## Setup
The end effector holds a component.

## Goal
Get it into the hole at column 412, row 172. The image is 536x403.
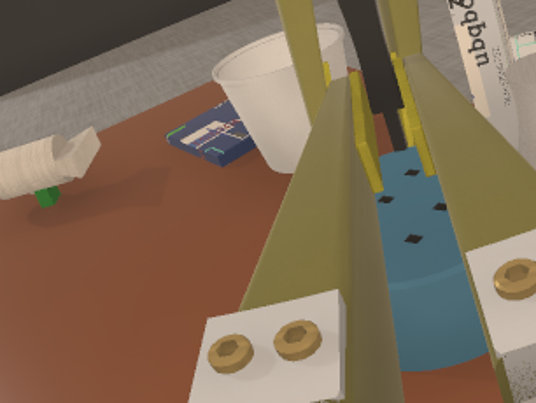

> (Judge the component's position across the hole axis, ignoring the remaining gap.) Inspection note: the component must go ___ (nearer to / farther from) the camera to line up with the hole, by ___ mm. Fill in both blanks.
Farther from, 13.5 mm
